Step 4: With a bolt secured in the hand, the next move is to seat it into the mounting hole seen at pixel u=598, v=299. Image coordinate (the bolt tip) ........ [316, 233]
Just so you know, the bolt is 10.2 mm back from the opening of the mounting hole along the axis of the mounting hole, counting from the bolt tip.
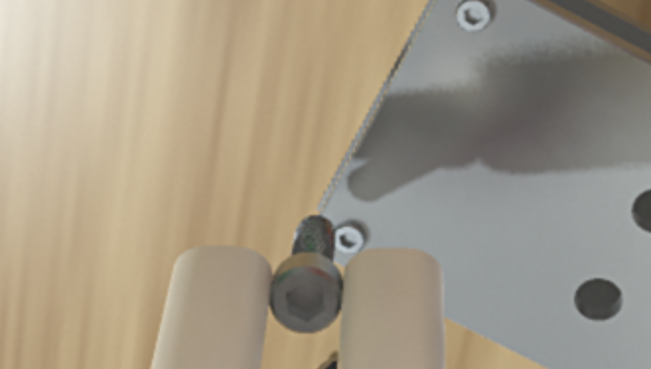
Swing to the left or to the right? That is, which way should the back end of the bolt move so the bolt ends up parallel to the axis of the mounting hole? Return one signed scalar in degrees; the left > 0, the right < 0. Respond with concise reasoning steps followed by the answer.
Tip at [316, 233]
20 mm back along its center line: [307, 289]
If it were straight, that would be at [289, 303]
The difference has a component of 15.6 px to the right
At about 7.67 px/mm, that's 15.6 / 7.67 = 2.0 mm
Its back end leans asin(2.0 / 20) = 6° that way, so its tip points to the left
=> 6
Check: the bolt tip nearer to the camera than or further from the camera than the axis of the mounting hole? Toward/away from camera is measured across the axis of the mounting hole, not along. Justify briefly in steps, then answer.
Tip at [316, 233], mounting hole at [598, 299]
Gap along the axis ≈ 10.2 mm
Pushed straight in, it lands at [327, 202]
Its miss has a component of 53.7 px nearer to the camera
Scale that way ≈ 5.9 px/mm
Offset = 53.7 / 5.9 = 9.1 mm
=> nearer
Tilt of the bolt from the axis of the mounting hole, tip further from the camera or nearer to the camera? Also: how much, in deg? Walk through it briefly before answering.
Tip at [316, 233]
20 mm back along its center line: [307, 289]
If it were straight, that would be at [289, 303]
The difference has a component of 16.2 px nearer to the camera
At about 6.71 px/mm, that's 16.2 / 6.71 = 2.4 mm
Its back end leans asin(2.4 / 20) = 7° that way, so its tip points further from the camera
=> 7° further
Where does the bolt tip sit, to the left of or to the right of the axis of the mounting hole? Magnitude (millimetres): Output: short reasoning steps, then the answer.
Tip at [316, 233], mounting hole at [598, 299]
Gap along the axis ≈ 10.2 mm
Pushed straight in, it lands at [327, 202]
Its miss has a component of 282.4 px to the left
Scale that way ≈ 6.65 px/mm
Offset = 282.4 / 6.65 = 42.5 mm
=> 42.5 mm left
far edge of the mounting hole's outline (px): [594, 320]
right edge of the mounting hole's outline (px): [622, 303]
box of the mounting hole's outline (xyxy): [574, 278, 622, 320]
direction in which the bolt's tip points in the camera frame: [-0.01, -0.26, 0.97]
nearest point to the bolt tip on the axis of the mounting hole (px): [599, 335]
